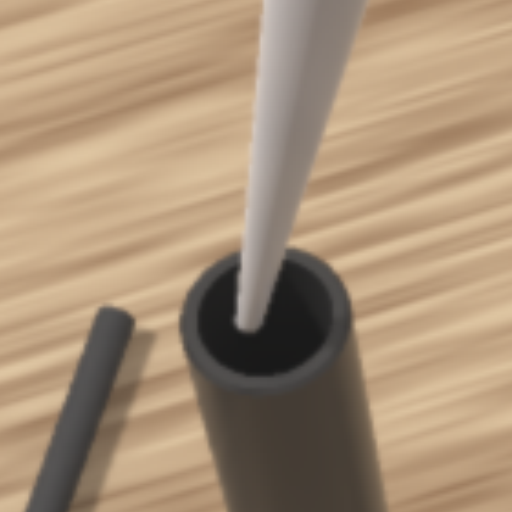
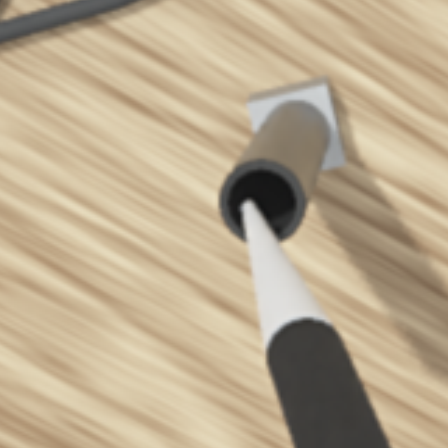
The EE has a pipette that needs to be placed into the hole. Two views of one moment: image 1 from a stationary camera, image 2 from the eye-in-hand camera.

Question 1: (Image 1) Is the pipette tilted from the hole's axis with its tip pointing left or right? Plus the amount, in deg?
left, 14 deg
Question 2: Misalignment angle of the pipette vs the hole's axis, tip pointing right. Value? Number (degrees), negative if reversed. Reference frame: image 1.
-14
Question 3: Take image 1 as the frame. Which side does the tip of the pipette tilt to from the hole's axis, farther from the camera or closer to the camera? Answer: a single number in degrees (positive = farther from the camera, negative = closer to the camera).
-2
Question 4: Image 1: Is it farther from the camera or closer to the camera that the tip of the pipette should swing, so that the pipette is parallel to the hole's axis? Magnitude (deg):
farther, 2 deg
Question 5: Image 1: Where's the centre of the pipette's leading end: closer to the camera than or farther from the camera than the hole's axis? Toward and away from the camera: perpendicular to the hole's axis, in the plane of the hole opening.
closer
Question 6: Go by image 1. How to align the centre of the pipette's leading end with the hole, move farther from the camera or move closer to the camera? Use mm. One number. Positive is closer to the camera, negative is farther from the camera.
-1
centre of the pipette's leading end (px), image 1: [248, 321]
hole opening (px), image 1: [264, 316]
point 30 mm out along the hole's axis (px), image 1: [213, 84]
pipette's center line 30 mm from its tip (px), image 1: [303, 57]
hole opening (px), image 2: [262, 203]
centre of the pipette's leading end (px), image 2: [248, 207]
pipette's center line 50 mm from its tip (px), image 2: [300, 341]
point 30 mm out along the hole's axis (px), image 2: [240, 247]
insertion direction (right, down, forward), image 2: [0.02, -0.35, 0.93]
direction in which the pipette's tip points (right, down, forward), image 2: [-0.19, -0.46, 0.87]
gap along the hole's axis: 2 mm
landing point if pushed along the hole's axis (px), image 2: [249, 205]
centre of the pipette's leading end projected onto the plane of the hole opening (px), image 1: [251, 335]
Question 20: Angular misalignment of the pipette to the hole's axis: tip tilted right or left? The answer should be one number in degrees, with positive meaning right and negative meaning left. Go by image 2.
-12
